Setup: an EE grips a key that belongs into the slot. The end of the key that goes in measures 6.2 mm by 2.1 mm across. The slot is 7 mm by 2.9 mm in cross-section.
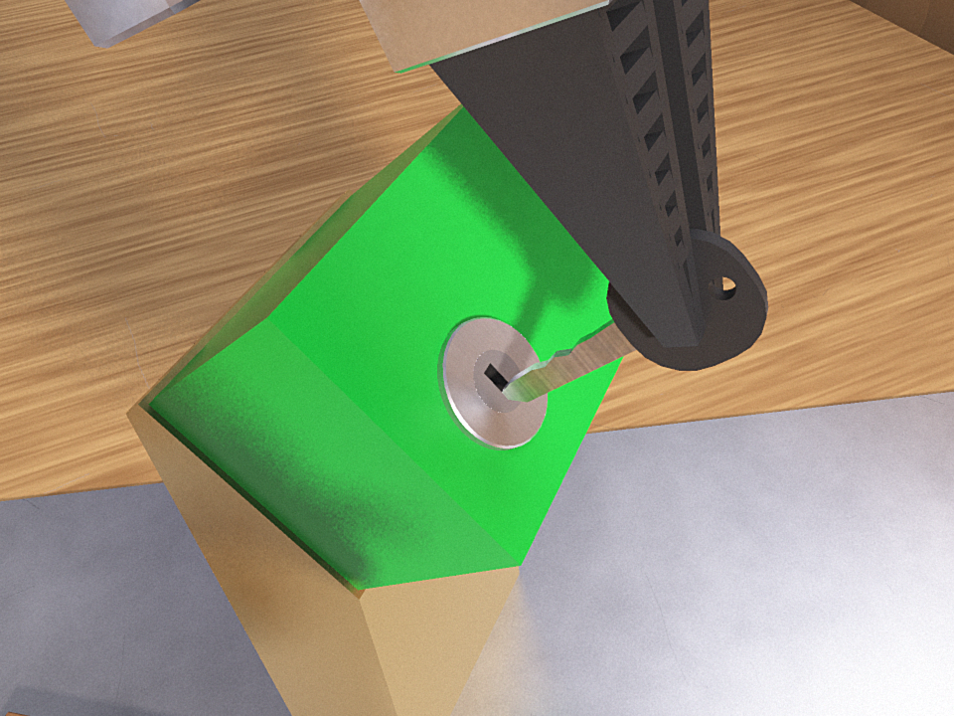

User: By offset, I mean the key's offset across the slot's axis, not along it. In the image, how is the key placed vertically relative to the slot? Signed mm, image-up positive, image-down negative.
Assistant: -2.5 mm
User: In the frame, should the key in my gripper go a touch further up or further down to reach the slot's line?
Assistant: up
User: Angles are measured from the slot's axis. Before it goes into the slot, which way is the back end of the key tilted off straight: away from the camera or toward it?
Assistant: The back end is tilted 8° away from the camera.
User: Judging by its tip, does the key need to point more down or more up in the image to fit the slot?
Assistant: up
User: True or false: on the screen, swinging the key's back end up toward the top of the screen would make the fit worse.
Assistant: True
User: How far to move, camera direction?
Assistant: 2.4 mm away from the camera.
